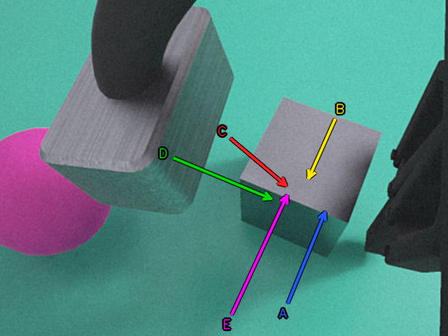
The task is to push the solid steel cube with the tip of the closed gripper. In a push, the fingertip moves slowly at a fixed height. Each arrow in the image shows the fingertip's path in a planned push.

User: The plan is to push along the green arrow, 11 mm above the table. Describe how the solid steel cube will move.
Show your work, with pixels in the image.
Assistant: The push goes from [174, 158] to [271, 198].
In the image, it goes mostly right.
The center of mass is at [305, 180]. Projected to the push's height, it's at [302, 191].
The push's line passes below the center of mass.
Pushing right, below the center of mass, turns it counterclockwise.
Answer: It slides, and turns counterclockwise by about 10° (seen from above).
